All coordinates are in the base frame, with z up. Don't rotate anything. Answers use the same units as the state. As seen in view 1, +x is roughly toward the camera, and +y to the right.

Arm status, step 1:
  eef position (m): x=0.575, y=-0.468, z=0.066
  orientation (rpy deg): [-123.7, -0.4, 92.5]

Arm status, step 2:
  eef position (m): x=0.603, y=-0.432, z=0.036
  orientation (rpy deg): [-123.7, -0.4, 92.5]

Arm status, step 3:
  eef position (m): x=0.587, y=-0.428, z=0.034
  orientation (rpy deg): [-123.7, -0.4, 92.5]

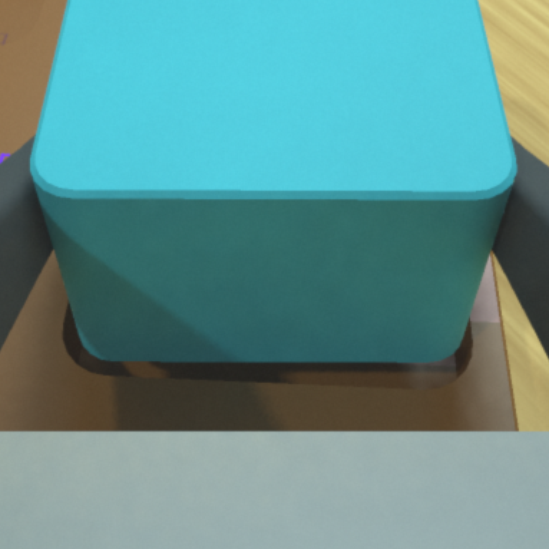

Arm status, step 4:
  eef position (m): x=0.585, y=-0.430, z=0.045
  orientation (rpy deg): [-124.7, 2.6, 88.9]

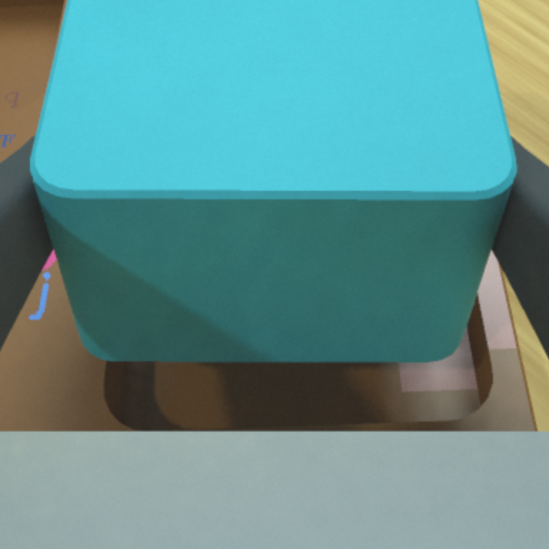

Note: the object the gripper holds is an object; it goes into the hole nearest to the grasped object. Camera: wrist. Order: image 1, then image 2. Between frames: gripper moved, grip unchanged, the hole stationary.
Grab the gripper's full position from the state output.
x=0.585, y=-0.430, z=0.045
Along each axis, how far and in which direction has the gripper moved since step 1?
x=0.010, y=0.038, z=-0.021
